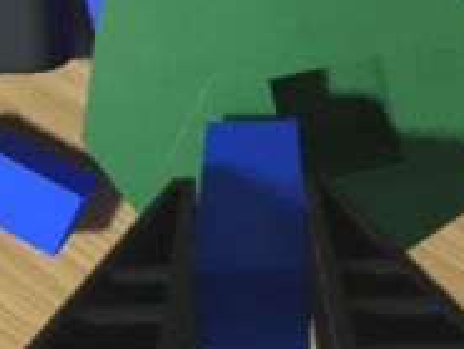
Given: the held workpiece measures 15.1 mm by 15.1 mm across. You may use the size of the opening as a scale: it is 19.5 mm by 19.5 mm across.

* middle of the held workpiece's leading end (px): [253, 157]
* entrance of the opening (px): [336, 121]
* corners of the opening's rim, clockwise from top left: [268, 79], [380, 54], [404, 162], [293, 185]
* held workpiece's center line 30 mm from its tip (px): [252, 289]
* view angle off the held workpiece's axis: 35.0 deg
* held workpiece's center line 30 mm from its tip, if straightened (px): [254, 243]
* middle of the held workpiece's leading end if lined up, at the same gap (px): [337, 124]
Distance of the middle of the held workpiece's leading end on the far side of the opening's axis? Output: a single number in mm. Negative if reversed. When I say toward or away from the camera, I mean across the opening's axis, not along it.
4
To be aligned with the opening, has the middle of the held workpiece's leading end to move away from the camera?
no
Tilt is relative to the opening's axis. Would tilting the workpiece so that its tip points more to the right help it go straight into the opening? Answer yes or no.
no
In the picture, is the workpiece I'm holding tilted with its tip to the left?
No
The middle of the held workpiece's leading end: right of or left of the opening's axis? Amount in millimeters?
left, 15 mm
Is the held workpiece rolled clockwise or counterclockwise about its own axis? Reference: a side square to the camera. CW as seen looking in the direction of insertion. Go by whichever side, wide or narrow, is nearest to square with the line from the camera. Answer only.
counterclockwise
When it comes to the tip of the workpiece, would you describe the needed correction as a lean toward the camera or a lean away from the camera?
Away
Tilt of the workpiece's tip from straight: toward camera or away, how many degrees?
Toward, 13.2°
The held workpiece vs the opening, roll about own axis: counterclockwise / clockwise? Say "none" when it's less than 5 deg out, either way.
clockwise
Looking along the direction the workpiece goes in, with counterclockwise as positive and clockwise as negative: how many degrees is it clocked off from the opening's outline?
-11.1°
